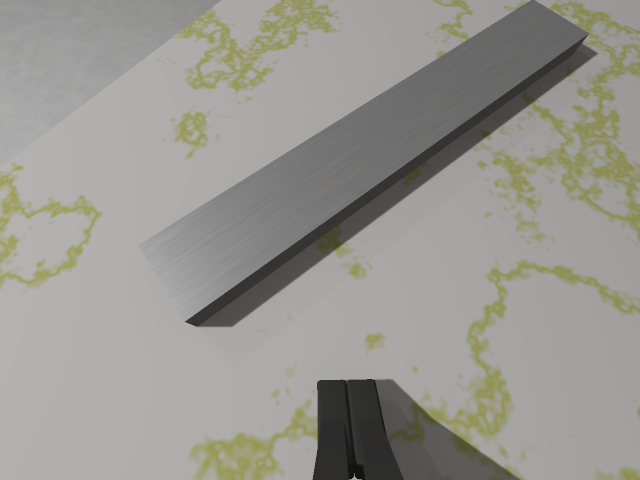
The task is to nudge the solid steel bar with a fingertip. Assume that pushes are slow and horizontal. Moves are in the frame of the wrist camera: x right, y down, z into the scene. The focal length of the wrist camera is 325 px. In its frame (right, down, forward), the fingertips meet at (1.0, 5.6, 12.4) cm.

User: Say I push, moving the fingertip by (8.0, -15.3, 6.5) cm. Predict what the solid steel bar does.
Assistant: It slides, and turns counterclockwise by about 10° (seen from above).
